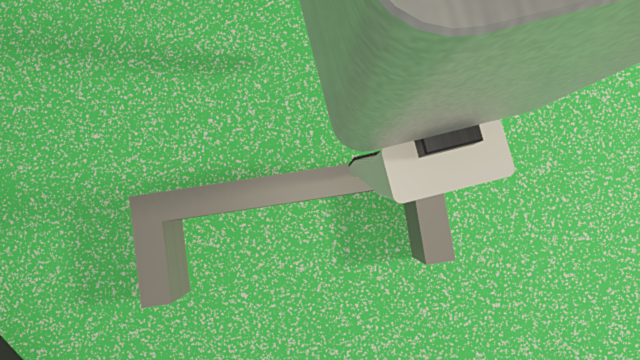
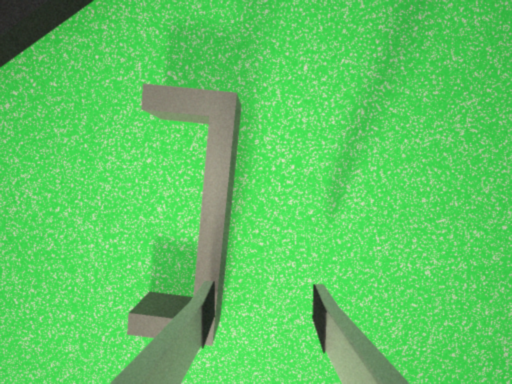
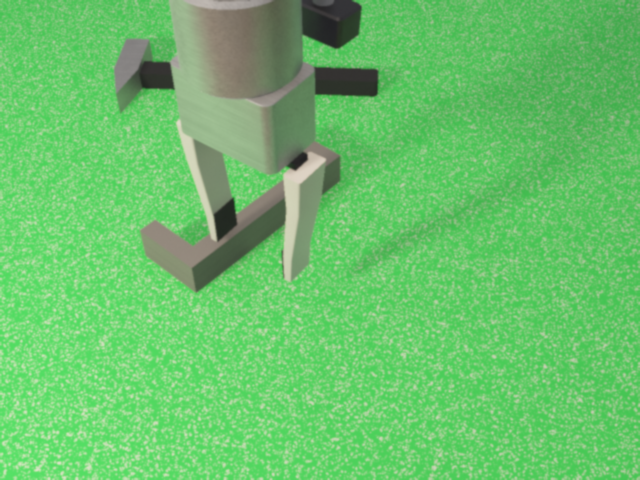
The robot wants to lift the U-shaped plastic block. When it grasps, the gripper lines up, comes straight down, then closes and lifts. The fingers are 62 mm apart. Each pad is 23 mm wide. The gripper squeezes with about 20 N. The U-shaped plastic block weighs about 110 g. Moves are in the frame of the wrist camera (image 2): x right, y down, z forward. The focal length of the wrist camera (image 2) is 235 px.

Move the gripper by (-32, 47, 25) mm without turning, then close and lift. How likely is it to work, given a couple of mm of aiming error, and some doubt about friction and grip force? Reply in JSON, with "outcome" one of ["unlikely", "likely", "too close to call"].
{"outcome": "unlikely"}
